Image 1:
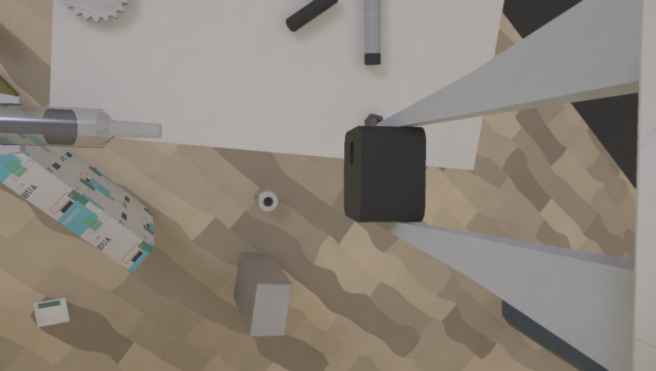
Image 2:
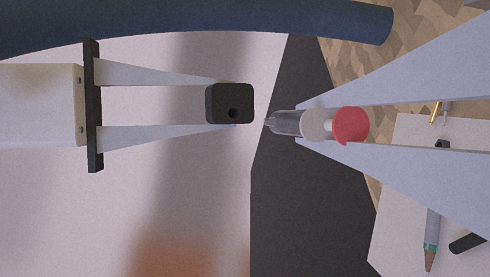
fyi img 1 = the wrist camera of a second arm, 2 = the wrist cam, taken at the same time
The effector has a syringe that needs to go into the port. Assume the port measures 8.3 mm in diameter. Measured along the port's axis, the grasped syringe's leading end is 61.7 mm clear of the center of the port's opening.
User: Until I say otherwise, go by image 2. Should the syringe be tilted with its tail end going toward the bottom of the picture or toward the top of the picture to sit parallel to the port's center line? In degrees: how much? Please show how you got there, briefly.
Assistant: Tip at [266, 121]
50 mm back along its center line: [308, 123]
If it were straight, that would be at [311, 121]
The difference has a component of 2.0 px toward the bottom of the picture
At about 2.28 px/mm, that's 2.0 / 2.28 = 0.9 mm
Its tail end leans asin(0.9 / 50) = 1° that way, so its tip points toward the top of the picture
So: up, 1°

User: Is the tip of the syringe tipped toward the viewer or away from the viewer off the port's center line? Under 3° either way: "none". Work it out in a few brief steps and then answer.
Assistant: If it were straight, the syringe would be seen about 23° from end-on
It's seen about 22° from end-on
Its tail end leans 23 - 22 = 1° toward the viewer, so its tip points away from the viewer
So: none
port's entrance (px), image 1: [351, 153]
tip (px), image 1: [160, 130]
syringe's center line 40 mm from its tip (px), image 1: [24, 125]
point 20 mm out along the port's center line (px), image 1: [291, 152]
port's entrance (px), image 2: [233, 113]
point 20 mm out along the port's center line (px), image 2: [242, 112]
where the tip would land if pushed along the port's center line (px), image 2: [233, 121]
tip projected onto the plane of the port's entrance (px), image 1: [351, 134]

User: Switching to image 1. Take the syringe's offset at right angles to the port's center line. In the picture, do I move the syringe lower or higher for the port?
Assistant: Move it lower in the picture.

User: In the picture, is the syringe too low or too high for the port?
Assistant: It's too high in the picture.
